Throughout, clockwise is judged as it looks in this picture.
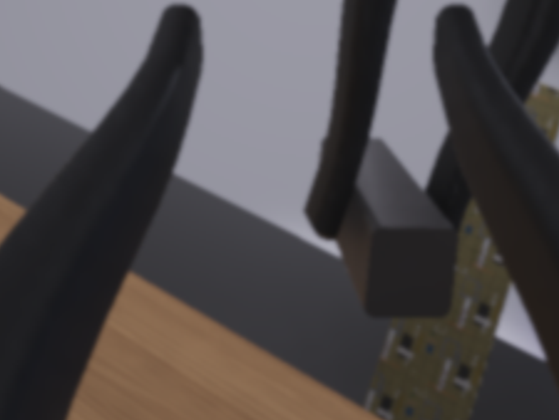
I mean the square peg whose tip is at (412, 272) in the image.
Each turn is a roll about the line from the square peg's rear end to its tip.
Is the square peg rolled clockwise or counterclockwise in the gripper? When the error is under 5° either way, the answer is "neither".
Counterclockwise
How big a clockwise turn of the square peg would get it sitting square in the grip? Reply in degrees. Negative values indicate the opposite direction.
14
